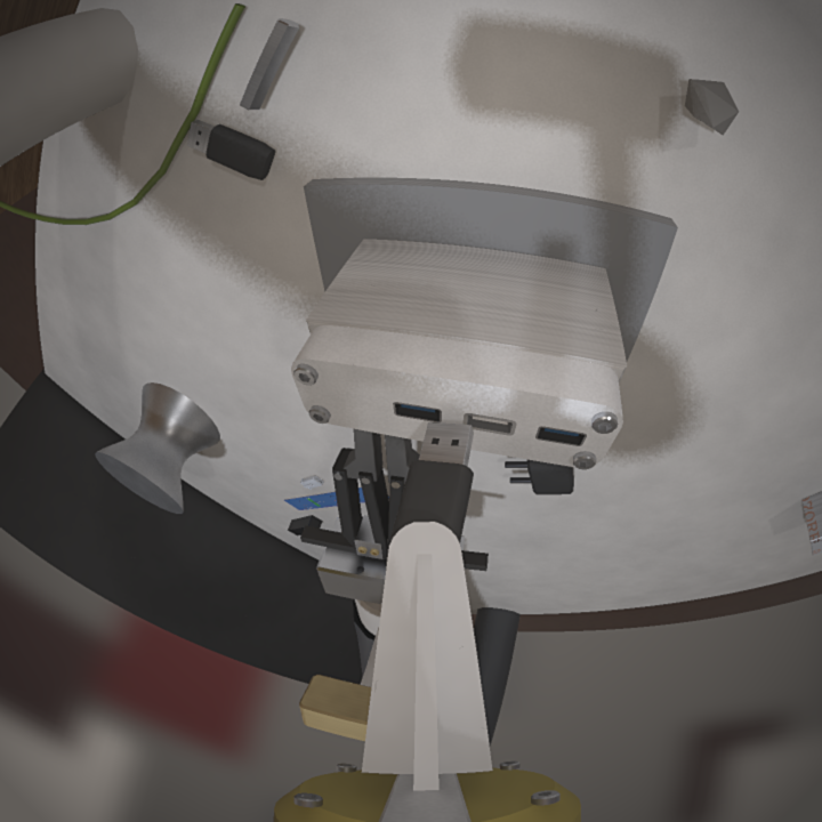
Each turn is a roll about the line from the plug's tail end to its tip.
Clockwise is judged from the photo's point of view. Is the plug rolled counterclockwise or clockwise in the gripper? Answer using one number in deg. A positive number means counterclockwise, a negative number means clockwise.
12.2
